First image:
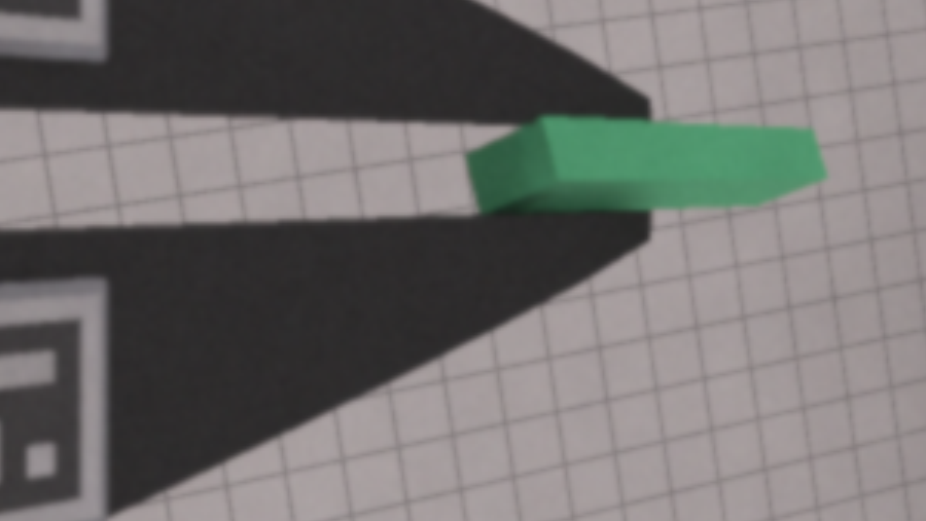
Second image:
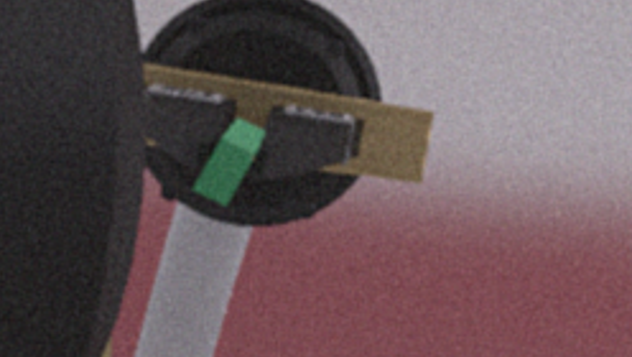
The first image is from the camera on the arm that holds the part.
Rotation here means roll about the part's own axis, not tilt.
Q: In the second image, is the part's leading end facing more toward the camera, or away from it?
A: toward

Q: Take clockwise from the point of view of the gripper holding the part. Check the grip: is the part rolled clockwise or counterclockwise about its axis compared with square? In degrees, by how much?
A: 19° counterclockwise
